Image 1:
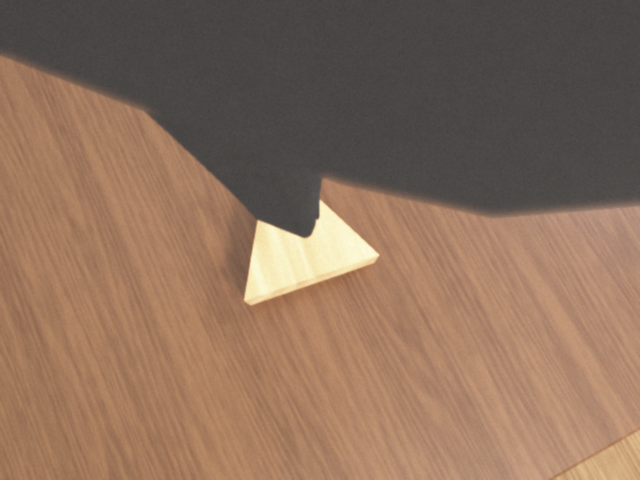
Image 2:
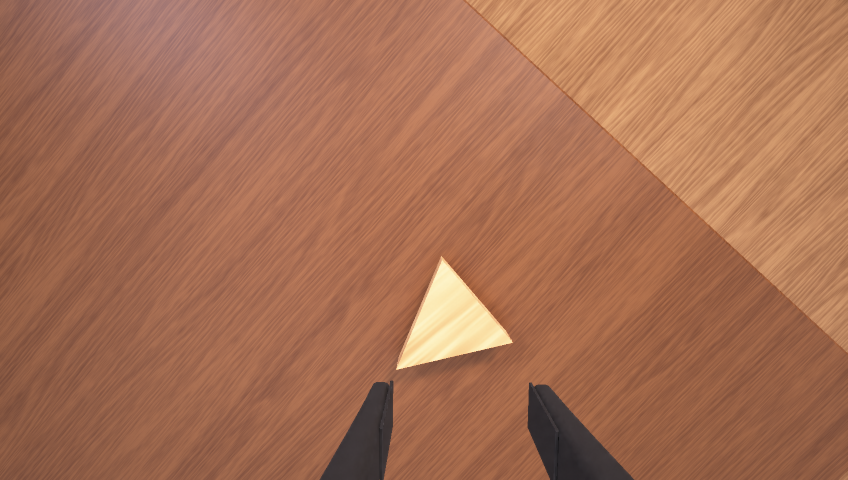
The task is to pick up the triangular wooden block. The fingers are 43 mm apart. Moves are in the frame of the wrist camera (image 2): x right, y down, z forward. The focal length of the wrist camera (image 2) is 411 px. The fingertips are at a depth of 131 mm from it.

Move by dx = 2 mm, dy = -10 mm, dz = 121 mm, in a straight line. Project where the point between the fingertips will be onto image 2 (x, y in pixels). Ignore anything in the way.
(446, 308)

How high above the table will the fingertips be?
31 mm

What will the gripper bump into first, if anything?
Nothing
